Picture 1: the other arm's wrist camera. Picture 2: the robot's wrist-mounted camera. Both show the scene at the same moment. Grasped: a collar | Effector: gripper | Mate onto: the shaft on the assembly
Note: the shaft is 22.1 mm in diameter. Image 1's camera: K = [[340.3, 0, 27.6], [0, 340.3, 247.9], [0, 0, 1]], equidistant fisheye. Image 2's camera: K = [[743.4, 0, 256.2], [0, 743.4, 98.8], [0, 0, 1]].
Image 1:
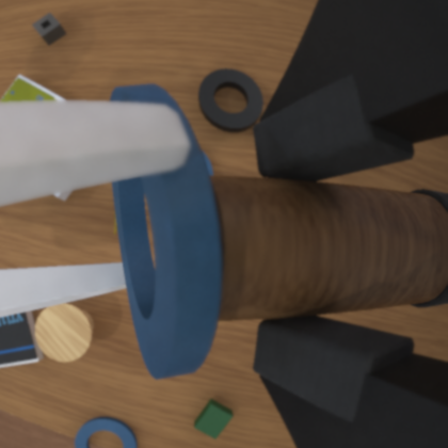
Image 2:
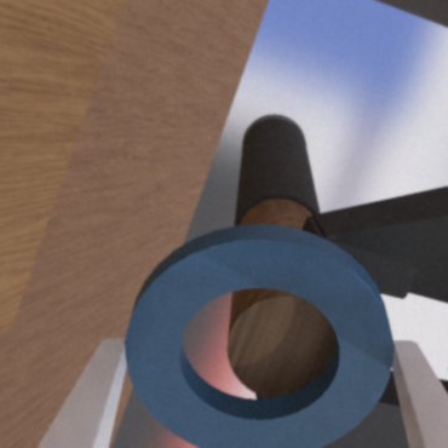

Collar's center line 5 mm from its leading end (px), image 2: [259, 355]
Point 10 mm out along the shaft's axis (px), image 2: [285, 379]
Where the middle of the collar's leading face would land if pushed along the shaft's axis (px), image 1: [189, 229]

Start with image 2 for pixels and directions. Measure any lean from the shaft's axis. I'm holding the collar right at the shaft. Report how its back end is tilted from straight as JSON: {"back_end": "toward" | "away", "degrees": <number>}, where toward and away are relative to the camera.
{"back_end": "away", "degrees": 8}

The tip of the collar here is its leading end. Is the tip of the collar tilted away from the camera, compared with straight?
No
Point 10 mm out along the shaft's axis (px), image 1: [136, 248]
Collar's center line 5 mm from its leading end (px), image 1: [136, 233]
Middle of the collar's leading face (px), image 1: [164, 229]

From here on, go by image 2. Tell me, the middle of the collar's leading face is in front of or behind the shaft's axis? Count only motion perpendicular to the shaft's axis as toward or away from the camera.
In front
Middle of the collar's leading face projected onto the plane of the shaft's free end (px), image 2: [259, 325]
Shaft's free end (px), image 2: [284, 349]
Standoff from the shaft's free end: 4.4 mm
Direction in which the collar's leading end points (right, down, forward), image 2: [0.01, -0.35, 0.94]
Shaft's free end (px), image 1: [199, 248]
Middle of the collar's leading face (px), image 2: [259, 337]
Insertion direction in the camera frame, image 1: [0.98, 0.00, -0.21]

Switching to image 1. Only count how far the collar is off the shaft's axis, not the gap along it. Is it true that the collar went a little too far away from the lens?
Yes

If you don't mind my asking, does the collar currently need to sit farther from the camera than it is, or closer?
closer
